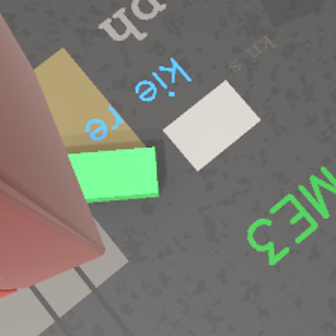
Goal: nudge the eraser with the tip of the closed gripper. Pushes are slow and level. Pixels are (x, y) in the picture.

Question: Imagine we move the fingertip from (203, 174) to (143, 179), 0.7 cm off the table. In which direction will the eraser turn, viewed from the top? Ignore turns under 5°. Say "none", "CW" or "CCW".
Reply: none
